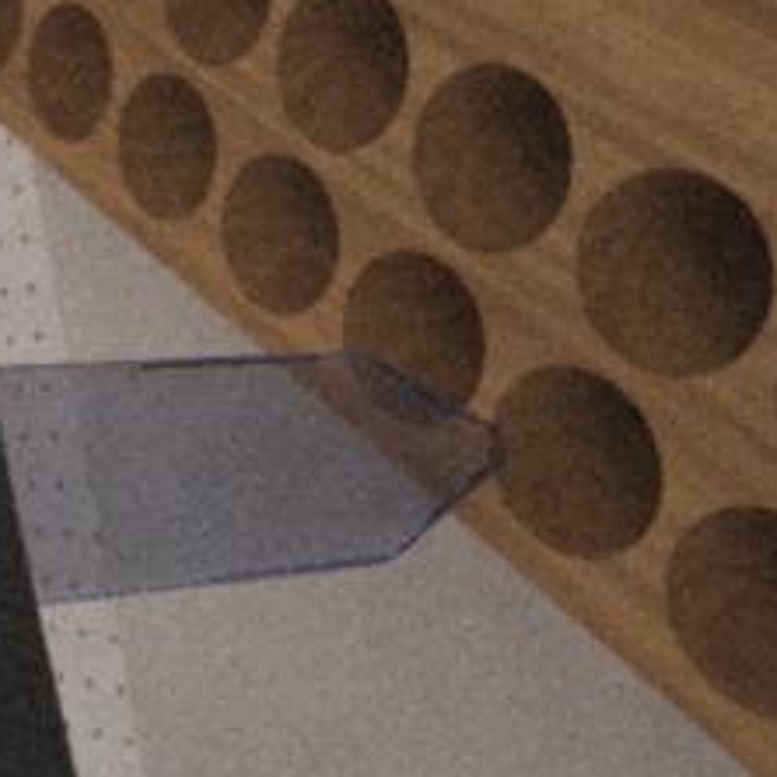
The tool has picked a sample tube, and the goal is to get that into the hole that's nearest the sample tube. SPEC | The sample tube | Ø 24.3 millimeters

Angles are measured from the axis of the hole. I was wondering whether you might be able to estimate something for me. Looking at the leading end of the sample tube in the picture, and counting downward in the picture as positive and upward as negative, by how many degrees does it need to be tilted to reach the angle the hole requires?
-6°
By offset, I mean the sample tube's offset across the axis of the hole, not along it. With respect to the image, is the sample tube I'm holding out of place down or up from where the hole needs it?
up
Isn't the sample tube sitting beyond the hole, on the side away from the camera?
No
